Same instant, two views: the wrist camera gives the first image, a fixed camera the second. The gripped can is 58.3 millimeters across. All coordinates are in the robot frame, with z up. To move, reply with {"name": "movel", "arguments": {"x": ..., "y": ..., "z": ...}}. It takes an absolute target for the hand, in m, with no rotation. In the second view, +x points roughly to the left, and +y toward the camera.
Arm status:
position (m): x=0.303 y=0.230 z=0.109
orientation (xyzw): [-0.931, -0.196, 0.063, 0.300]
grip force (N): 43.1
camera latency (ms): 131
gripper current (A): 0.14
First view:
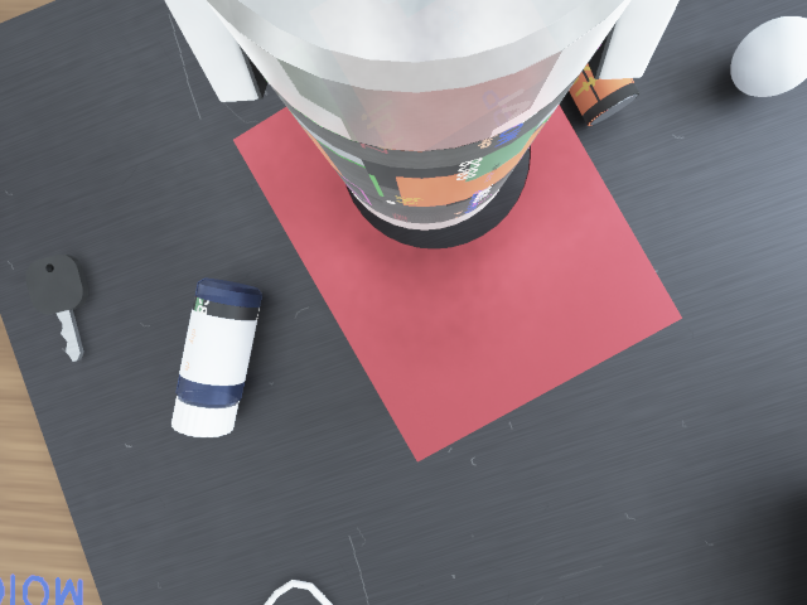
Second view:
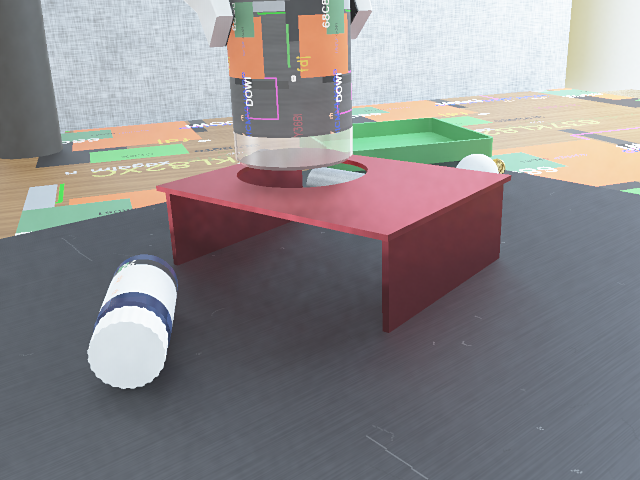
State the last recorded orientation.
[-0.931, -0.196, 0.063, 0.300]
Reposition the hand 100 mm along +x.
{"name": "movel", "arguments": {"x": 0.403, "y": 0.230, "z": 0.109}}
